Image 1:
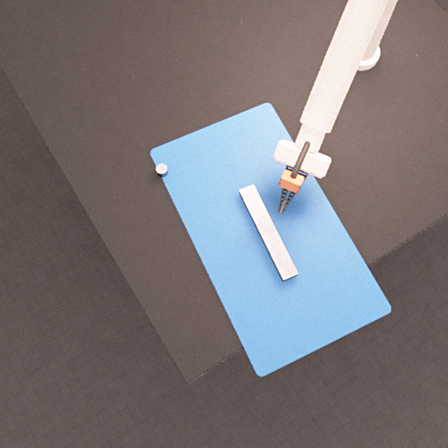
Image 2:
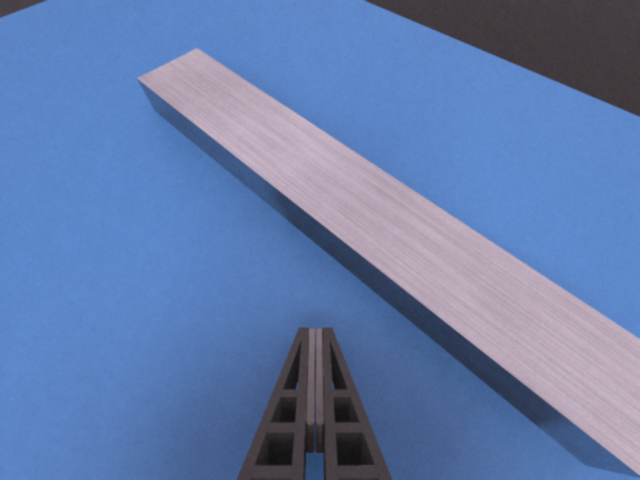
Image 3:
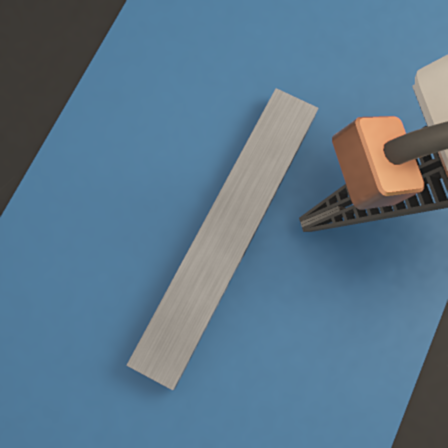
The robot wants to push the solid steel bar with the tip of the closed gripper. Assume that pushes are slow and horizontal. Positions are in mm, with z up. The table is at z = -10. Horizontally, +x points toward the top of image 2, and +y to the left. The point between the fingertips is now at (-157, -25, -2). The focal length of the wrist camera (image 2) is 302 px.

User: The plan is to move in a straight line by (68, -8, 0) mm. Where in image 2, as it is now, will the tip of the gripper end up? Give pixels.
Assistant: (334, 176)

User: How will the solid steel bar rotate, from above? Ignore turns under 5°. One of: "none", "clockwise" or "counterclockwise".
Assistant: none
